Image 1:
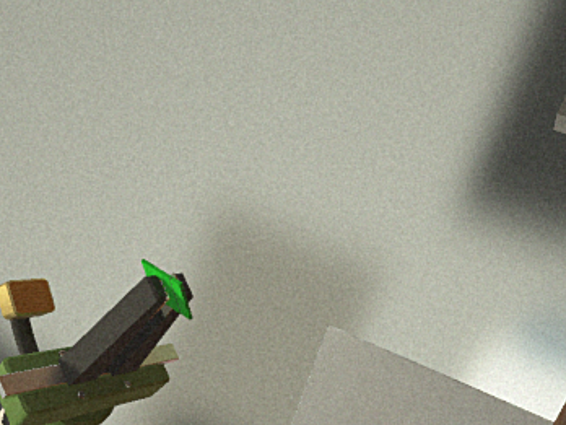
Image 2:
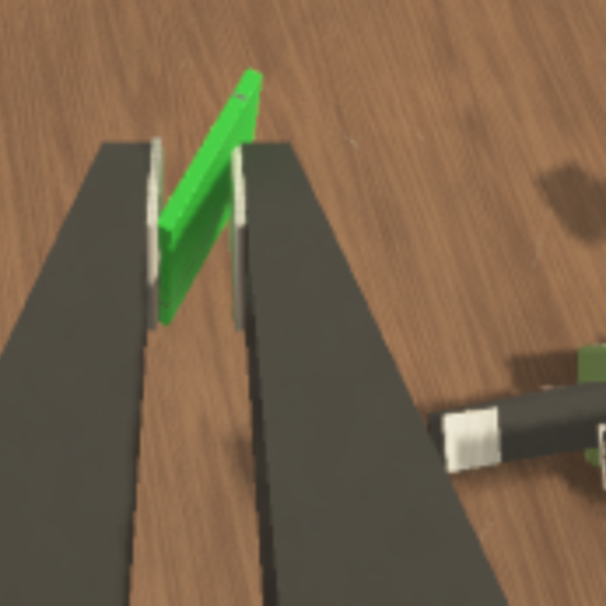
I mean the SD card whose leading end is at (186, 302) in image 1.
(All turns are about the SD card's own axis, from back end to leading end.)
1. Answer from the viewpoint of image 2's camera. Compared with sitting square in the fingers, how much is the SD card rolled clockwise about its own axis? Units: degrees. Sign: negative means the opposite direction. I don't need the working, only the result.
27.7
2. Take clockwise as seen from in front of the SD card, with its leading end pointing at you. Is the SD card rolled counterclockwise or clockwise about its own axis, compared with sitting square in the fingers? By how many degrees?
counterclockwise, 27.7°
